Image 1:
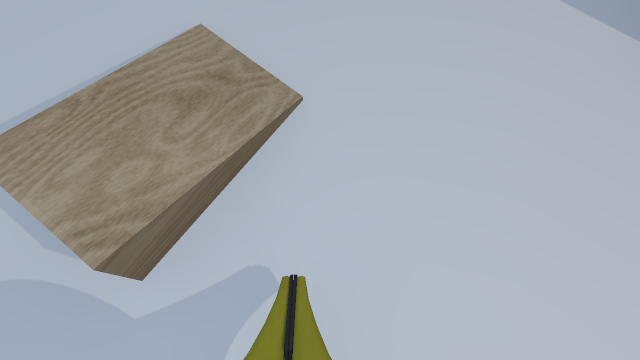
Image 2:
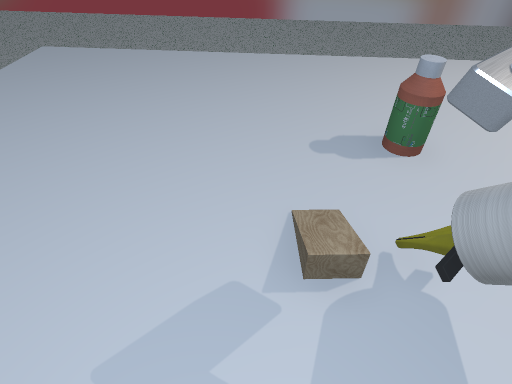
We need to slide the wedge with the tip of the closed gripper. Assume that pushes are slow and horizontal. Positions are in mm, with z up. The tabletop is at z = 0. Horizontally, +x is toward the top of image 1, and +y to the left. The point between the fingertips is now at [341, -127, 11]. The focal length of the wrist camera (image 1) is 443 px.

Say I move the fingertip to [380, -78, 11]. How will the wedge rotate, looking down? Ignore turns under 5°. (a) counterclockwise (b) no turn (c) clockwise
b
